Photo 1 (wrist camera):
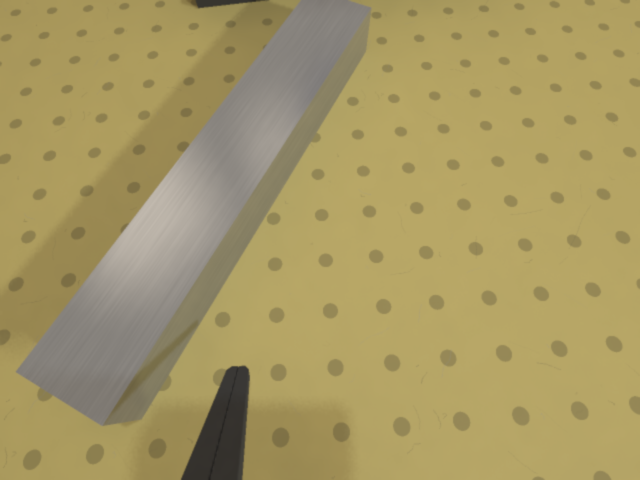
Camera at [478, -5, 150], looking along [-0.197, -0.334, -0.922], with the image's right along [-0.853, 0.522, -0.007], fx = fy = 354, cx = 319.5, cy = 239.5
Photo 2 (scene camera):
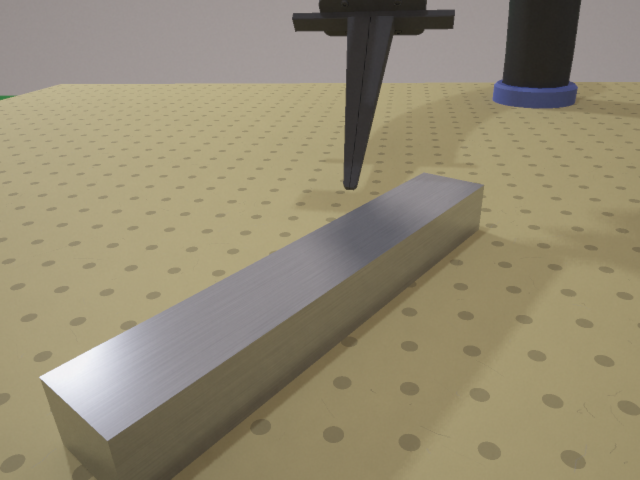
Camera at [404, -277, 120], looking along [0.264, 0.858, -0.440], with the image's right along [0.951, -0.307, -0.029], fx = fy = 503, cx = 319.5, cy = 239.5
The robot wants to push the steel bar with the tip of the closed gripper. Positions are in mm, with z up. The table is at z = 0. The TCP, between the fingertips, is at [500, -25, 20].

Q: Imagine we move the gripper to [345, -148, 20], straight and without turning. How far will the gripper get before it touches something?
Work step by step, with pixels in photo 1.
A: Path of the gripper's tip: [239, 369] to [393, 9]
Height above the table: 20 mm to 20 mm
Nothing is in the way.
Answer: All the way
